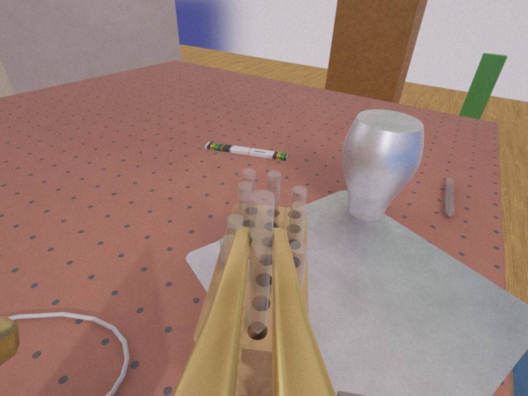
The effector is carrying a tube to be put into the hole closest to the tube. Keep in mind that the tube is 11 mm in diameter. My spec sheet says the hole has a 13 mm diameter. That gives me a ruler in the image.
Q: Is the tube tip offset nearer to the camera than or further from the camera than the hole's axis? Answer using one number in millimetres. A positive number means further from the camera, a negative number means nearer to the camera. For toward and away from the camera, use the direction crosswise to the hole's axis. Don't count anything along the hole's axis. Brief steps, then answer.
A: Tip at x=257, y=332, hole at x=257, y=330
Gap along the axis ≈ 4.5 mm
Pushed straight in, it lands at x=257, y=336
Its miss has a component of 5.6 px nearer to the camera
Scale that way ≈ 1.46 px/mm
Offset = 5.6 / 1.46 = 3.8 mm
So: -3.8
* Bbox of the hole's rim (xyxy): [247, 321, 267, 340]
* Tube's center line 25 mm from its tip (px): x=258, y=306
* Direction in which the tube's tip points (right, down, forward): [-0.04, 0.83, 0.55]
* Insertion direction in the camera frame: [-0.04, 0.83, 0.56]
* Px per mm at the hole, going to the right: 1.6
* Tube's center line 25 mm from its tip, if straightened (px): x=258, y=307
